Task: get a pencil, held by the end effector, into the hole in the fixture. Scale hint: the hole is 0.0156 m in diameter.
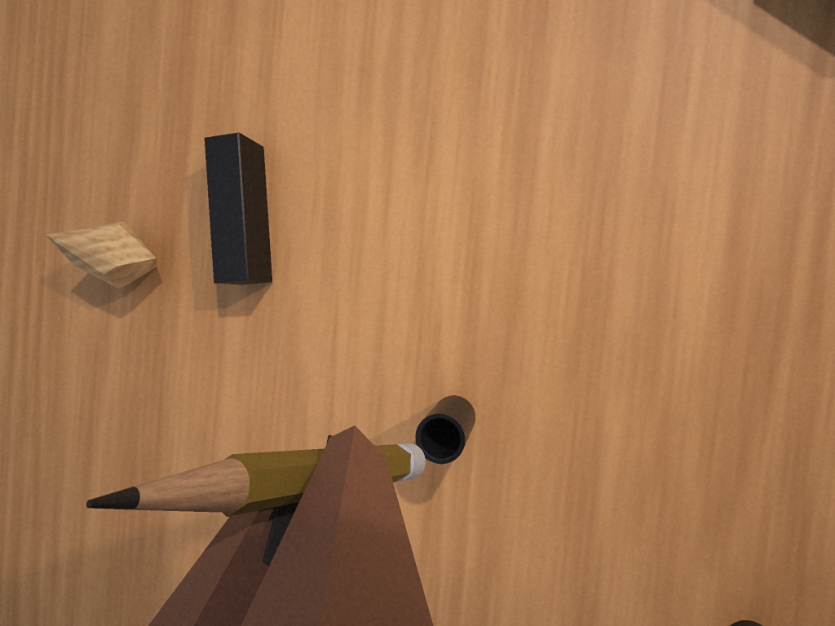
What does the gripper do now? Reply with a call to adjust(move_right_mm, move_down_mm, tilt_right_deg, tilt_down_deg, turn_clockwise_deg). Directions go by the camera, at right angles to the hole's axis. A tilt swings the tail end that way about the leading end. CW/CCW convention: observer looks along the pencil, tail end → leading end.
adjust(2.0, 3.7, 12, 13, 0)
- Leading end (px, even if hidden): [411, 460]
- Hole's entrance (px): [439, 438]
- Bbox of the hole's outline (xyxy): [420, 418, 460, 459]
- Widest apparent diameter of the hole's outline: 41 px
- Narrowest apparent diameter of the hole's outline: 39 px
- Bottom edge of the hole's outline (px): [439, 459]
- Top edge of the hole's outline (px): [439, 418]
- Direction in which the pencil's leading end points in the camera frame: [0.41, 0.20, 0.89]
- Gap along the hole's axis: 40.1 mm
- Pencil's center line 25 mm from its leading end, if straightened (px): [389, 490]
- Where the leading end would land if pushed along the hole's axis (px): [434, 429]
